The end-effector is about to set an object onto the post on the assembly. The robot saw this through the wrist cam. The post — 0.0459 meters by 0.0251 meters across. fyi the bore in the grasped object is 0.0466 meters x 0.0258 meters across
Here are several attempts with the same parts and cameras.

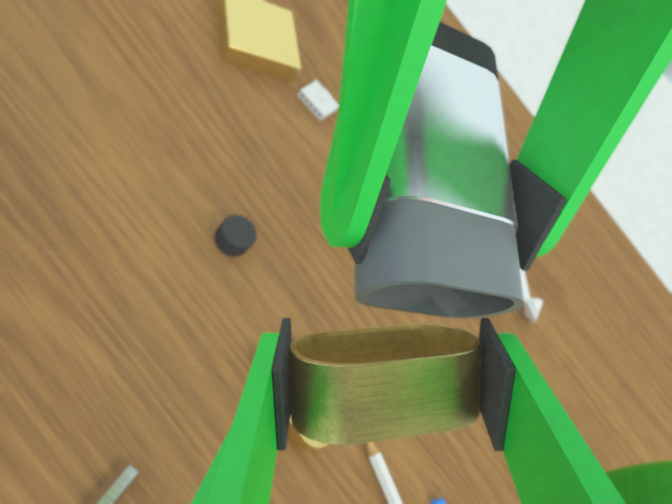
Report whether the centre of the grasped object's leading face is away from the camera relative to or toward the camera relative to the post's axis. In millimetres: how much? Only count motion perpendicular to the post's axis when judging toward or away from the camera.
Away, 3 mm
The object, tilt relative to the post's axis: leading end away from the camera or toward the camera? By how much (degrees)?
Toward, 28°
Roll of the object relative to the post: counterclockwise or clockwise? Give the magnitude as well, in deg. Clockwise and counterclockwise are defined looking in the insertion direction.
Counterclockwise, 14°
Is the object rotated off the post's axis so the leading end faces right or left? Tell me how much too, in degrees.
Right, 3°
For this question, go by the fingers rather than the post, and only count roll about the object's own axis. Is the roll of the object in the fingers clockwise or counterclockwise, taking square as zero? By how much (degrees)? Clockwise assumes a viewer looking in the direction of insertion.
Clockwise, 15°
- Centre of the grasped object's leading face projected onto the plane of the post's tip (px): x=384, y=307

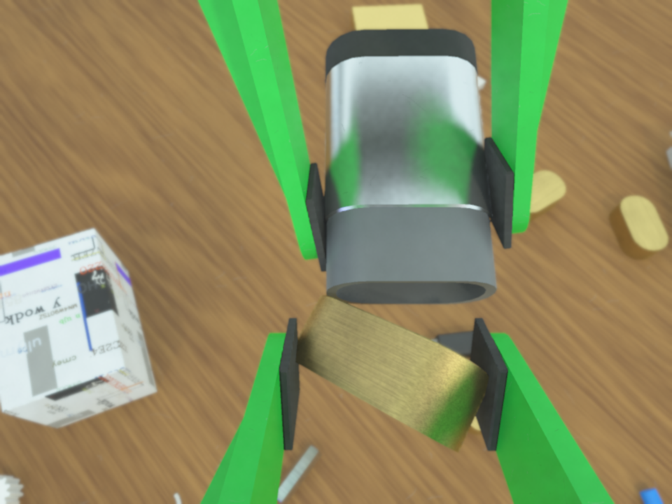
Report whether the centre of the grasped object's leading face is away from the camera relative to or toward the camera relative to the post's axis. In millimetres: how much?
Toward, 2 mm
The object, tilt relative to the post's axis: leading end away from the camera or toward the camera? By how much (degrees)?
Toward, 2°
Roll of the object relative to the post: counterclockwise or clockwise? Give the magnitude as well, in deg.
Counterclockwise, 28°
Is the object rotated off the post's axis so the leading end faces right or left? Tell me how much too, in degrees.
Right, 29°
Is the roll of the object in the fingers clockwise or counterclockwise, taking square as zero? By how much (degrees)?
Counterclockwise, 30°
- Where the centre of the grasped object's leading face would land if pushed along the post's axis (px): x=398, y=291

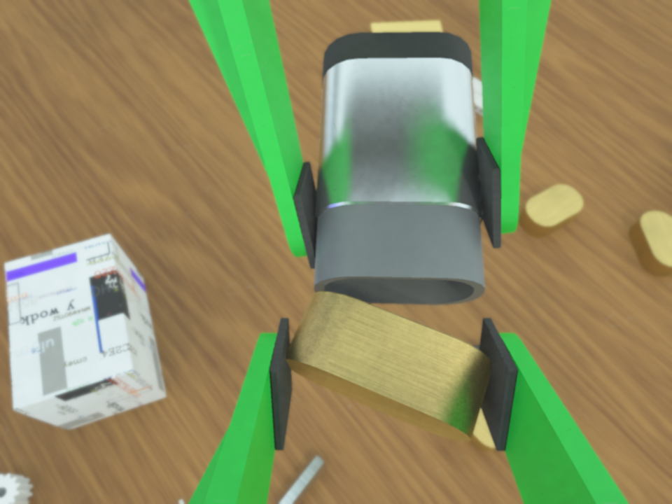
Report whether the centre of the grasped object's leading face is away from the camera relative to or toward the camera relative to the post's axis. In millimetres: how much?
0 mm
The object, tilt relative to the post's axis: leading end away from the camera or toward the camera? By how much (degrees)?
Away, 4°
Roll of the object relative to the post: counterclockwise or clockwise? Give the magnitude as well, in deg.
Clockwise, 2°
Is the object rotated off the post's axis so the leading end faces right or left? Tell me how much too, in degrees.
Right, 20°
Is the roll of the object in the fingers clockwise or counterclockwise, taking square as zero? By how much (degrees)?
0°
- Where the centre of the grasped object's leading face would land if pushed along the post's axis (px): x=398, y=291

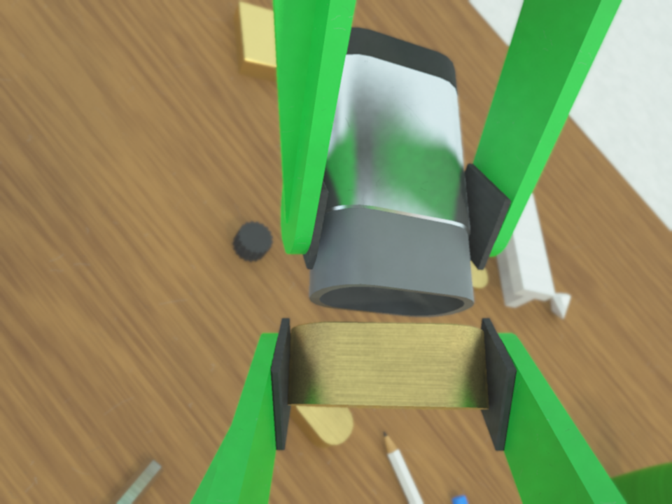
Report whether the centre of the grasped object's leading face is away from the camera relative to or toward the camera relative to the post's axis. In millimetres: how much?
Toward, 1 mm
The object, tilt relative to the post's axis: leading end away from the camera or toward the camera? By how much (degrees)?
Toward, 3°
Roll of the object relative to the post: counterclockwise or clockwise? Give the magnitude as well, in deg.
Counterclockwise, 23°
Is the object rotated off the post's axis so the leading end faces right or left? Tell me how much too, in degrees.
Right, 1°
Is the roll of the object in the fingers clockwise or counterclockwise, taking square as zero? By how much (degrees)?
0°
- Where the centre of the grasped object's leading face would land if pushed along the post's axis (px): x=384, y=302

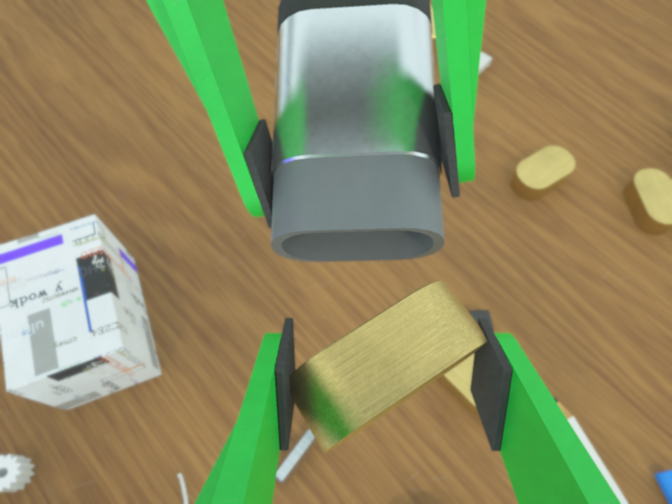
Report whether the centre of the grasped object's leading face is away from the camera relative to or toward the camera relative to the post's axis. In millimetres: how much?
Away, 6 mm
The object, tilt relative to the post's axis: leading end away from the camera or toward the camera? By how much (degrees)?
Away, 2°
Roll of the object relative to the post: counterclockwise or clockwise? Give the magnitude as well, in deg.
Clockwise, 4°
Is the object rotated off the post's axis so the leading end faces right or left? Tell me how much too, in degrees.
Left, 32°
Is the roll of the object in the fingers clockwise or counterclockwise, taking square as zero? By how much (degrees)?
Counterclockwise, 1°
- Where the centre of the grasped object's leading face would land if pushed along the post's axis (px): x=365, y=253

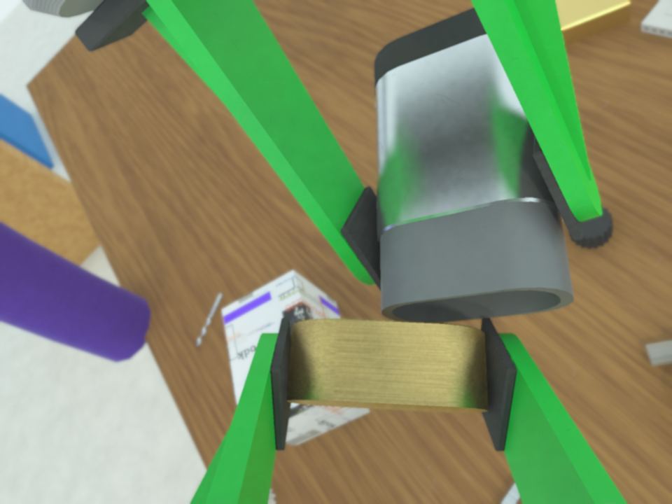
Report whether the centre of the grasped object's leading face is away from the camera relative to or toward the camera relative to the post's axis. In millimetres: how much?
Away, 8 mm
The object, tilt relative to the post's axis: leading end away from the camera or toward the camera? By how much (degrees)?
Toward, 1°
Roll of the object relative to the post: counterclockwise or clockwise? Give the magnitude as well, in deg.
Clockwise, 30°
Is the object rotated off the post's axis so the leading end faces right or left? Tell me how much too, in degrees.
Right, 2°
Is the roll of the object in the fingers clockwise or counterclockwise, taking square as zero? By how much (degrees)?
0°
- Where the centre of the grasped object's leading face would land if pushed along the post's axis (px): x=386, y=317

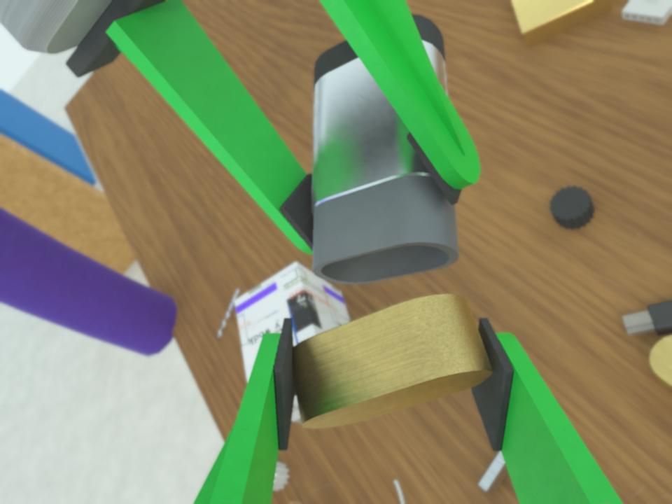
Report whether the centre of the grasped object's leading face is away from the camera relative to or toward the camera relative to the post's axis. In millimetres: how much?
Toward, 12 mm
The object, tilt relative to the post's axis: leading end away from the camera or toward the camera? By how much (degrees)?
Away, 5°
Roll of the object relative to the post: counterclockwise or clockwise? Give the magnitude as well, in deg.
Clockwise, 9°
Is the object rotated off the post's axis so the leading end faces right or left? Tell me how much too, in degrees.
Left, 13°
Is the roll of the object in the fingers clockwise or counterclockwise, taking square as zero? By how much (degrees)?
Counterclockwise, 27°
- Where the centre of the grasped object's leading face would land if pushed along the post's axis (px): x=374, y=252

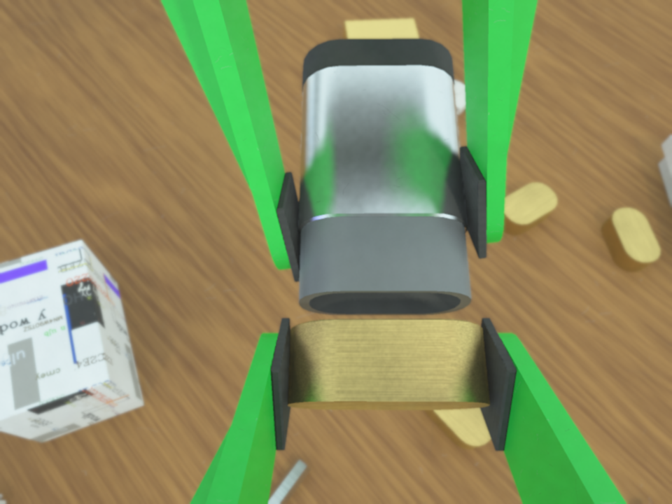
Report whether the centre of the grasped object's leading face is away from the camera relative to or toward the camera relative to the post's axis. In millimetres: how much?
0 mm
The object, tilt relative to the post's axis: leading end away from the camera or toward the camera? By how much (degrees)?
0°
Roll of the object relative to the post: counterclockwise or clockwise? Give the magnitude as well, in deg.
0°
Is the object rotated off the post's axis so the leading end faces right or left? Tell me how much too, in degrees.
0°
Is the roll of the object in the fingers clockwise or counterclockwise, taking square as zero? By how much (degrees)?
0°
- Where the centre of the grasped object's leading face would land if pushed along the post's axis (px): x=384, y=304
